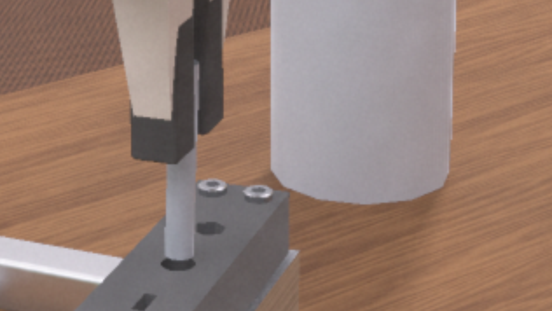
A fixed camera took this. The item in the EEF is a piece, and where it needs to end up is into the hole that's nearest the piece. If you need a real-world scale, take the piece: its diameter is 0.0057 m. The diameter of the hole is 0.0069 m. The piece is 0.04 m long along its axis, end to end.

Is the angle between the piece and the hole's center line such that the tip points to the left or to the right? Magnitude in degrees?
2° left

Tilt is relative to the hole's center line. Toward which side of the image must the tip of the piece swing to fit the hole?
Right

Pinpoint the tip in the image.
(179, 254)

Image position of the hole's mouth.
(178, 263)

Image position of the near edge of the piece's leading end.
(179, 260)

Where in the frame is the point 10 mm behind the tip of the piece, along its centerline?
(180, 207)

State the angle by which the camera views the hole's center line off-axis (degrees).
65

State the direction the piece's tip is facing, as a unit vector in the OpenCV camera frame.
[-0.02, 0.95, 0.31]

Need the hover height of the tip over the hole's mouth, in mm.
1.7

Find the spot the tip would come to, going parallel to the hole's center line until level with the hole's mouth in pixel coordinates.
(179, 262)

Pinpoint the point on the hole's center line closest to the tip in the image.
(178, 255)
